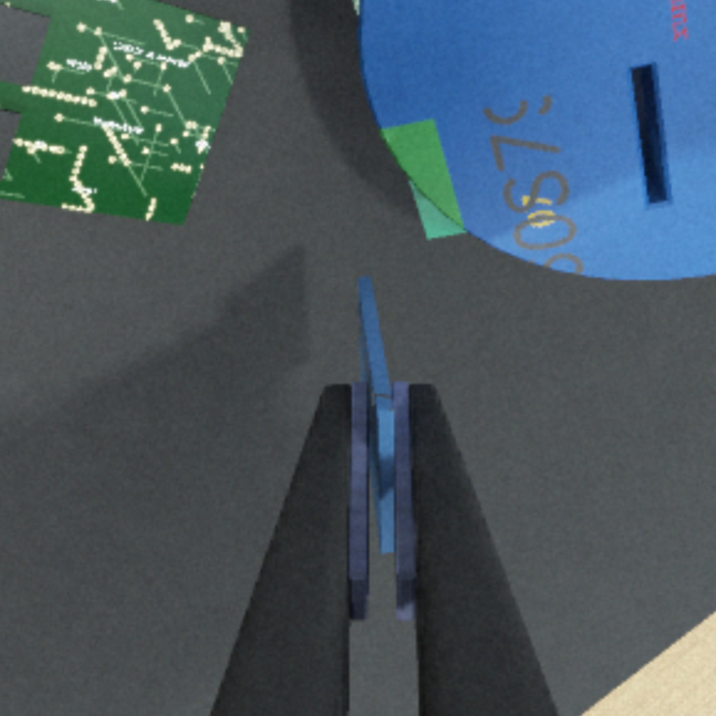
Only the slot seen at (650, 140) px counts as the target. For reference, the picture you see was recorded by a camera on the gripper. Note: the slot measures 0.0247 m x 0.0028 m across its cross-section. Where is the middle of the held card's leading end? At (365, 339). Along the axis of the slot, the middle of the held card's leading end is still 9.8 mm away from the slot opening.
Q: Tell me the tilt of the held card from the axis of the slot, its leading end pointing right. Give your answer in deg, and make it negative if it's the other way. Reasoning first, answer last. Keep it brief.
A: Leading end at (365, 339)
30 mm back along its center line: (385, 474)
If it were straight, that would be at (352, 505)
The difference has a component of 38.6 px right
At about 7.41 px/mm, that's 38.6 / 7.41 = 5.2 mm
Its rear end leans asin(5.2 / 30) = 10° that way, so its leading end points left
Final answer: -10
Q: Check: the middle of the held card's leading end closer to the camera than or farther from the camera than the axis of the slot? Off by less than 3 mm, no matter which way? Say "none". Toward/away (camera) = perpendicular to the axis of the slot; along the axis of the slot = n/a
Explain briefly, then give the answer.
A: Leading end at (365, 339), slot at (650, 140)
Gap along the axis ≈ 9.8 mm
Pushed straight in, it lands at (369, 297)
Its miss has a component of 131.2 px farther from the camera
Scale that way ≈ 4.85 px/mm
Offset = 131.2 / 4.85 = 27.1 mm
Final answer: Farther
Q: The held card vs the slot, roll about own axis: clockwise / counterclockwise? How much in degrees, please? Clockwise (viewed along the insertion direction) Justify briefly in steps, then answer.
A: Across its leading end, its midline runs from (359, 340) to (372, 339)
Matched to the slot, that would run from (359, 341) to (371, 337)
So it's rolled about 15° clockwise
Final answer: 15° clockwise
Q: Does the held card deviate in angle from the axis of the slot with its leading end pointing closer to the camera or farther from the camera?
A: Farther
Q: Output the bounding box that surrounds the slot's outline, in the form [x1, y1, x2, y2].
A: [631, 66, 668, 206]
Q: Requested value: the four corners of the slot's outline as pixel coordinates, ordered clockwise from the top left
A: (631, 70), (652, 66), (668, 203), (649, 206)
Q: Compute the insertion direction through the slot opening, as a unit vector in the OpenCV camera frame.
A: [0.07, -0.56, 0.82]
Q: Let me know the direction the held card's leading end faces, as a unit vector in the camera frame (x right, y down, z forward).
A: [-0.07, -0.39, 0.92]
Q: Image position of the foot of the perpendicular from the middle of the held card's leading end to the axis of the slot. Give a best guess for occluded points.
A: (665, 180)
